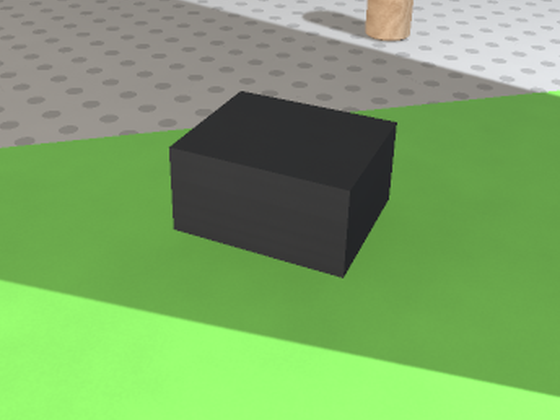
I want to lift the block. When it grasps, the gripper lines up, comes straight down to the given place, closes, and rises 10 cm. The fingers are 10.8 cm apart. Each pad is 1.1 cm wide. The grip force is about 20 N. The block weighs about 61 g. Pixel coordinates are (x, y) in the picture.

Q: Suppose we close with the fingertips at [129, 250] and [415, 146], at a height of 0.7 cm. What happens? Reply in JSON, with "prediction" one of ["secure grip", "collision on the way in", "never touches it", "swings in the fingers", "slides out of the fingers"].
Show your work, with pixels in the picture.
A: Way in: clear.
The fingers overlap it by 2.1 cm from their tips.
Width at the pads: 6.2 cm
Once gripped, the pads press on it about 5° from head-on.
Weight: about 61 g
Center of mass: [287, 175], 0.1 cm horizontally from the middle of where it's gripped
The pads can hold that.
Answer: {"prediction": "secure grip"}
